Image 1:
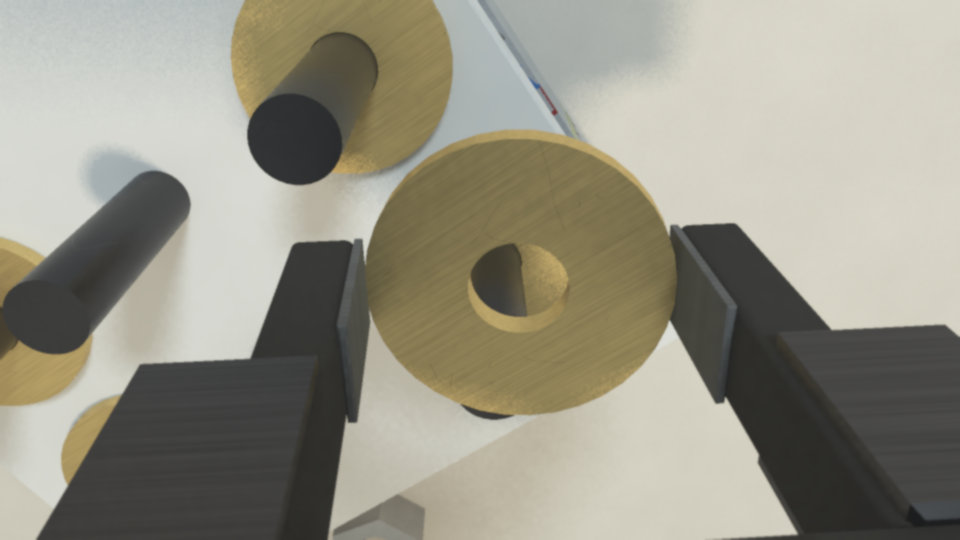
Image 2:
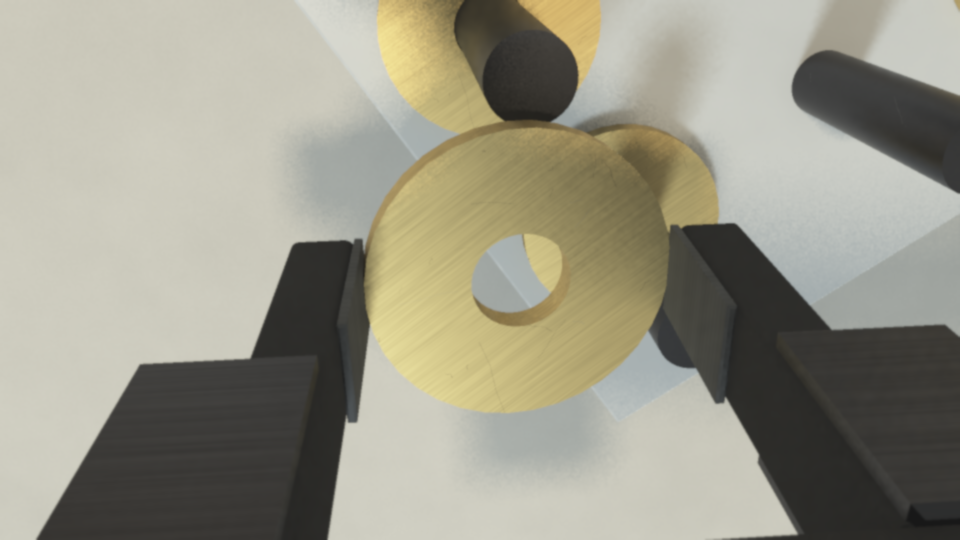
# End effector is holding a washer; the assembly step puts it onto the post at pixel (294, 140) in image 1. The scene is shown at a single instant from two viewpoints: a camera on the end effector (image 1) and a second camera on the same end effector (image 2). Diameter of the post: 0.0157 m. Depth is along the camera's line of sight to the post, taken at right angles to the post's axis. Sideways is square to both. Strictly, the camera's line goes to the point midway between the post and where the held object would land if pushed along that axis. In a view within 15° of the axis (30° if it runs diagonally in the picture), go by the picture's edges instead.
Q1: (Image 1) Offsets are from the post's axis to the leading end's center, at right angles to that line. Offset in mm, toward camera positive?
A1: -11.5 mm
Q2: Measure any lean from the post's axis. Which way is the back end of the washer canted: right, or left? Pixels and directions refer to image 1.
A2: It's canted left.
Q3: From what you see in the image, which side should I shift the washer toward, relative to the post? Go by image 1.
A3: The left
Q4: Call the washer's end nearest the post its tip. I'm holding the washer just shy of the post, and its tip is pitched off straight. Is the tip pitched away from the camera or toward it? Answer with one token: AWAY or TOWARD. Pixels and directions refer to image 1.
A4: TOWARD
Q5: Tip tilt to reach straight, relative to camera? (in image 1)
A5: 2° away from the camera.
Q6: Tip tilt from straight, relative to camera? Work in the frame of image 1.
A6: 2° toward the camera.
